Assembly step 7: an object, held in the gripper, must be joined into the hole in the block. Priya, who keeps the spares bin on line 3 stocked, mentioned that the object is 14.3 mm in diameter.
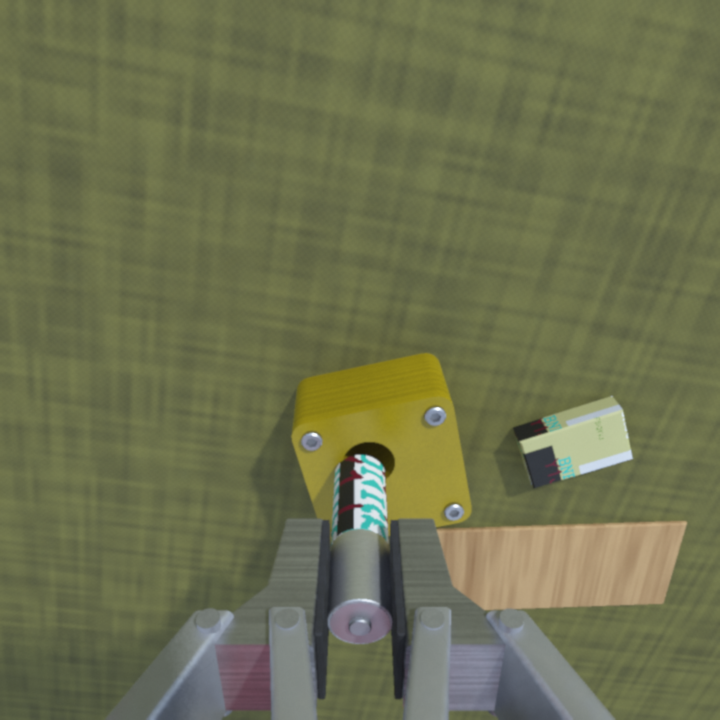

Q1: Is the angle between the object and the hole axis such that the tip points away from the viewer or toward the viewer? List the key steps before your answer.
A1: Tip at [360, 474]
50 mm back along its center line: [360, 623]
If it were straight, that would be at [367, 618]
The difference has a component of 5.0 px away from the viewer
At about 3.26 px/mm, that's 5.0 / 3.26 = 1.5 mm
Its tail end leans asin(1.5 / 50) = 2° that way, so its tip points toward the viewer
Final answer: Toward
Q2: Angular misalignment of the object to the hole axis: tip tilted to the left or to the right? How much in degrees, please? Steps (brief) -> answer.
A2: Tip at [360, 474]
50 mm back along its center line: [360, 623]
If it were straight, that would be at [367, 618]
The difference has a component of 8.2 px to the left
At about 4.66 px/mm, that's 8.2 / 4.66 = 1.8 mm
Its tail end leans asin(1.8 / 50) = 2° that way, so its tip points to the right
Final answer: Right, 2 degrees
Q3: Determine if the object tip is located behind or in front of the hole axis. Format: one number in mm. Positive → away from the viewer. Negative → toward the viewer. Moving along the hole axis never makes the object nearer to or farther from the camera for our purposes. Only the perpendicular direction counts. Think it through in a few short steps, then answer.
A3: Tip at [360, 474], hole at [368, 463]
Gap along the axis ≈ 1.7 mm
Pushed straight in, it lands at [359, 470]
Its miss has a component of 6.3 px away from the viewer
Scale that way ≈ 2.83 px/mm
Offset = 6.3 / 2.83 = 2.2 mm
Final answer: +2.2
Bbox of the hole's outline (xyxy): [342, 441, 395, 484]
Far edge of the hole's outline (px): [370, 484]
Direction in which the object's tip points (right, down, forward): [0.00, -0.48, 0.88]
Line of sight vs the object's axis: 39 degrees
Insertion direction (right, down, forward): [-0.03, -0.45, 0.89]
